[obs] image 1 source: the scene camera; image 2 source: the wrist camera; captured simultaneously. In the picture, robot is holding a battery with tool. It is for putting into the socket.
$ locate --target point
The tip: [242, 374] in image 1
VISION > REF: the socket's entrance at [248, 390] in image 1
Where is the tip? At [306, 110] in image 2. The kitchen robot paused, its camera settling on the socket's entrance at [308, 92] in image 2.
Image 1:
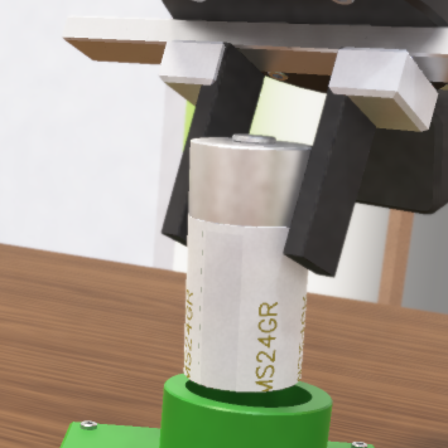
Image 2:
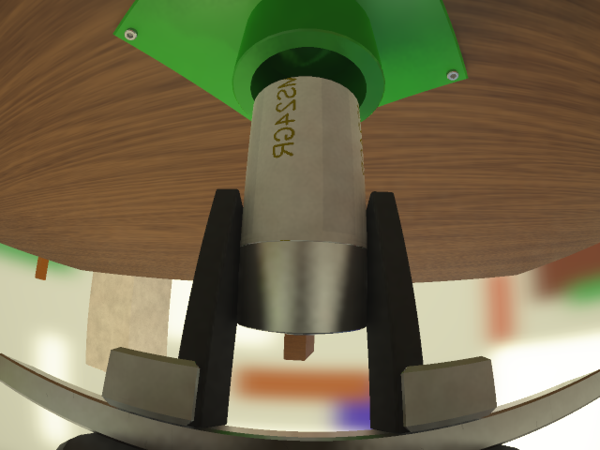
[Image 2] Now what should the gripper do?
Tilt the battery's back end 5.1 deg toward the viewer, pivoting on its tip. Shift the battery 2.5 mm toward the viewer. Then push it straight in.
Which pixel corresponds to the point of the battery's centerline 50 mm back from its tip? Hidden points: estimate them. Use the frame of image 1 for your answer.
[254, 142]
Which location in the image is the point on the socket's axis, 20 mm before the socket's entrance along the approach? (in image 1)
[257, 302]
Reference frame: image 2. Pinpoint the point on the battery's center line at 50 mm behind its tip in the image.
[301, 326]
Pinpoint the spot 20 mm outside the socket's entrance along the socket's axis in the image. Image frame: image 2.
[307, 160]
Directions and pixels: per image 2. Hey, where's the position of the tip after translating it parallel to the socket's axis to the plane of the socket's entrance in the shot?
[306, 99]
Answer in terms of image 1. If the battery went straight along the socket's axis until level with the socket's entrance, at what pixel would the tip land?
[240, 391]
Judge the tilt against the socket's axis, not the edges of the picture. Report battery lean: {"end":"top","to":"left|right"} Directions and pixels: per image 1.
{"end":"top","to":"left"}
